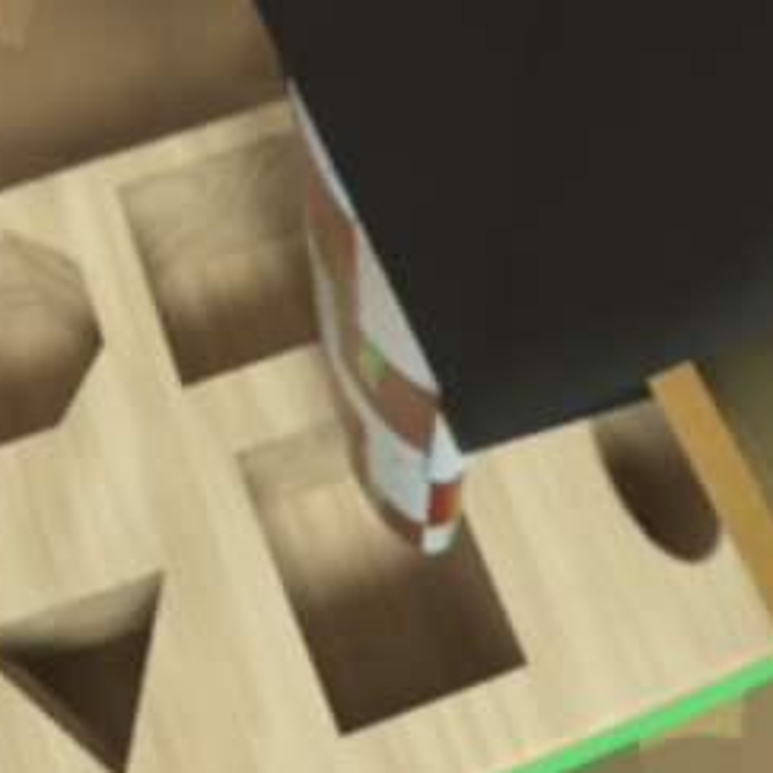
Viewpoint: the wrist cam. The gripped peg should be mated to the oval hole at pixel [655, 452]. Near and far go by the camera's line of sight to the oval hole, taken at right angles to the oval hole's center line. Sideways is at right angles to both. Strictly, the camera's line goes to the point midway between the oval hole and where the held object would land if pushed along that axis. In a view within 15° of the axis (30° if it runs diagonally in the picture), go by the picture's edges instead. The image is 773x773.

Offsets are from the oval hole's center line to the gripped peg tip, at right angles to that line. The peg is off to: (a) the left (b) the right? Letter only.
a
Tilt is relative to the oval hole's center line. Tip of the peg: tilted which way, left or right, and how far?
3° to the right
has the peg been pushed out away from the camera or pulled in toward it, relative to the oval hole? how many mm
pulled in toward the camera, 24.1 mm
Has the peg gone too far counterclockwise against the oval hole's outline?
Yes
